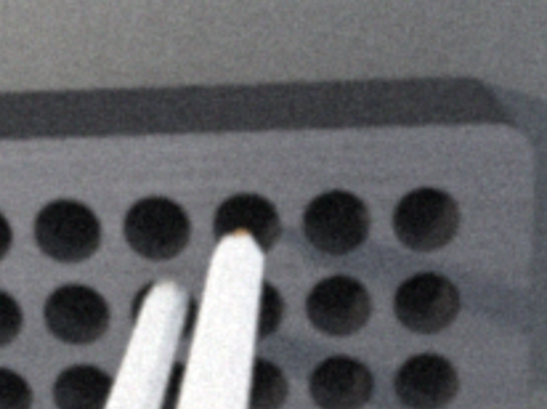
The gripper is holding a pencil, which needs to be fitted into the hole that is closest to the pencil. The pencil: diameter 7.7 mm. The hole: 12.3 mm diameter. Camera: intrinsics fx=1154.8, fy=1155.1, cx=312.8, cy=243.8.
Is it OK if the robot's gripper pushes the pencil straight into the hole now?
Yes. It's lined up and straight, so slide it straight in.
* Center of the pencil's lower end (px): (242, 231)
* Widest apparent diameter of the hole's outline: 70 px
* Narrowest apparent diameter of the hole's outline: 66 px
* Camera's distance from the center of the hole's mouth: 20.3 cm
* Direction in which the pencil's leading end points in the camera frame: [0.00, -0.33, 0.95]
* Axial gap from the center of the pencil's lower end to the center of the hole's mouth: 6.6 mm
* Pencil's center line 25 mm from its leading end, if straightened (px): (233, 283)
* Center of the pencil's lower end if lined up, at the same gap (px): (244, 237)
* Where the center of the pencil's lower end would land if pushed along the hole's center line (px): (244, 219)
